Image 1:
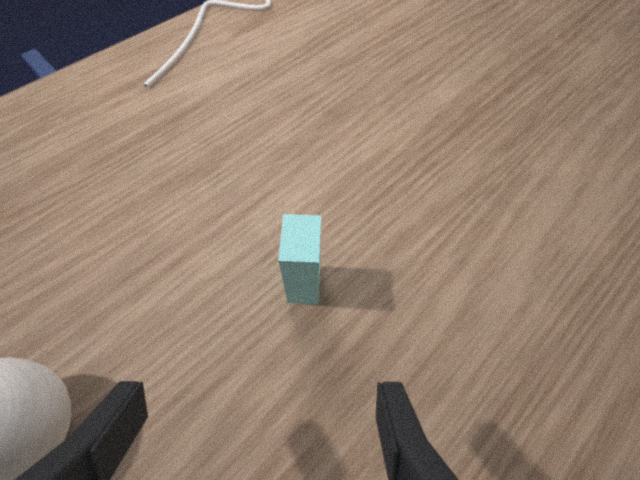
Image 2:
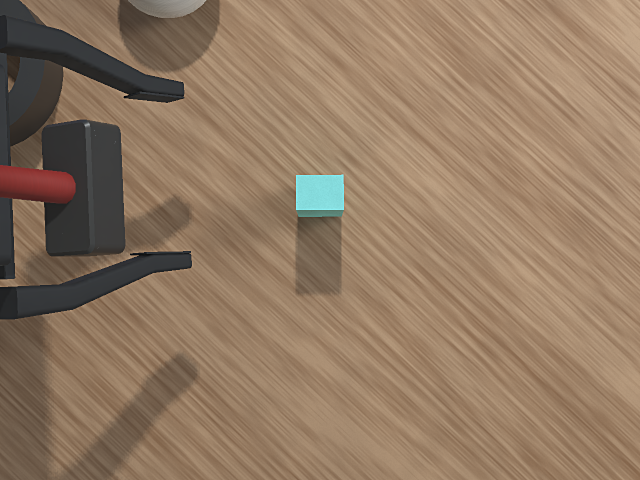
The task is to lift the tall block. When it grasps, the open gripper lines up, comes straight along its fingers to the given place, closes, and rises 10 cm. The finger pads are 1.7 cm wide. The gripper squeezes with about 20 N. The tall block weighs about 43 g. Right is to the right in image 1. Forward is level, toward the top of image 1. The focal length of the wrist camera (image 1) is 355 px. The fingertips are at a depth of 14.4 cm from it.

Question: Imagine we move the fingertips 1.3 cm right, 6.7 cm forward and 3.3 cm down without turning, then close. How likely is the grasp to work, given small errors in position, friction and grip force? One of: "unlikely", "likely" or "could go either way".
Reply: could go either way
